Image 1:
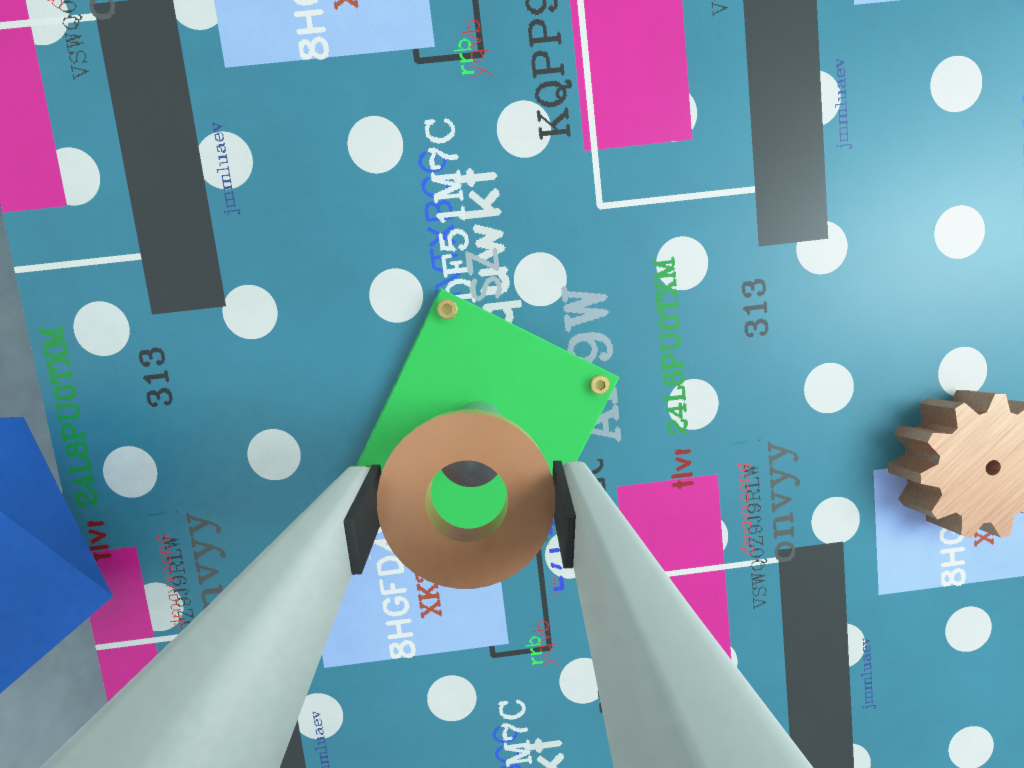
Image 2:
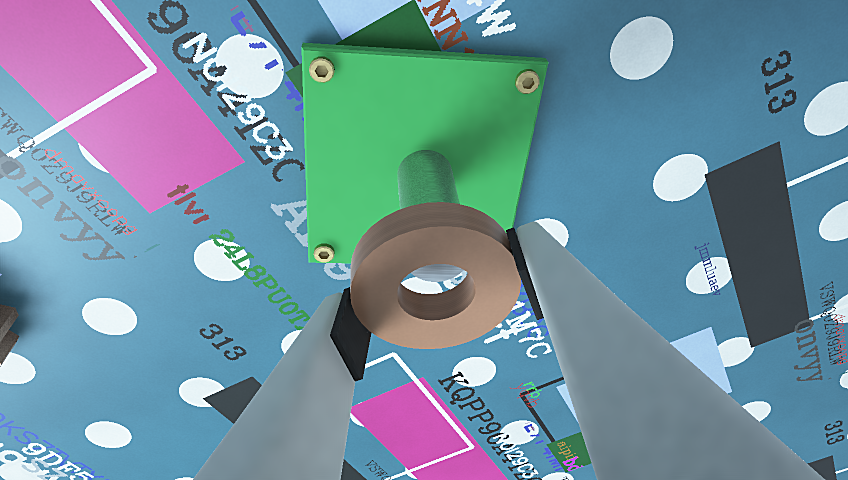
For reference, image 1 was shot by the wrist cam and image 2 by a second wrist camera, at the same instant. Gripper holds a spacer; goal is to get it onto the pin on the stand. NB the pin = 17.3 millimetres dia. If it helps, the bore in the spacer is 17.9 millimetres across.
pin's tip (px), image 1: x=470, y=454
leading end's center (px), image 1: x=469, y=490
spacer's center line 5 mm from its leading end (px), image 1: x=467, y=496
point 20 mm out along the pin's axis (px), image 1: x=465, y=476
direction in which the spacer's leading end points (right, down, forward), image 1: [-0.05, -0.03, 1.00]
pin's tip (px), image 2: x=437, y=256
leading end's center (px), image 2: x=432, y=267
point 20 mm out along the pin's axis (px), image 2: x=446, y=309
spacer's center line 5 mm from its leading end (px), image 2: x=434, y=281
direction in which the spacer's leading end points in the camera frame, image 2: [-0.09, -0.63, 0.77]
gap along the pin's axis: 11 mm
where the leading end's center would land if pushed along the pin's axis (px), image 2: x=428, y=239
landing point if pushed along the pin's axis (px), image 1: x=471, y=477
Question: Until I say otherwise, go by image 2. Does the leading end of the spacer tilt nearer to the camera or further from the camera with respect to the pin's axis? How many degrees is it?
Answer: nearer, 4°
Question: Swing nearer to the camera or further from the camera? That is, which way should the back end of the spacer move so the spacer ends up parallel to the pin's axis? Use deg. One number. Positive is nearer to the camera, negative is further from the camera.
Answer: 4
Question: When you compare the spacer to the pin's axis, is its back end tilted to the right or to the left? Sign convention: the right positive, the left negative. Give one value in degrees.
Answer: 0
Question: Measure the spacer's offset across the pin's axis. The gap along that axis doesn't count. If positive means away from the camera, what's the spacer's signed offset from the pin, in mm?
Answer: -6 mm
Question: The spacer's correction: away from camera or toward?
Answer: Away from the camera.
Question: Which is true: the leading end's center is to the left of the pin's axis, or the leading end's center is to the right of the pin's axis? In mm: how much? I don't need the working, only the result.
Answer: left, 2 mm
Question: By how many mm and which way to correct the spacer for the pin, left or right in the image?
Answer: 2 mm right
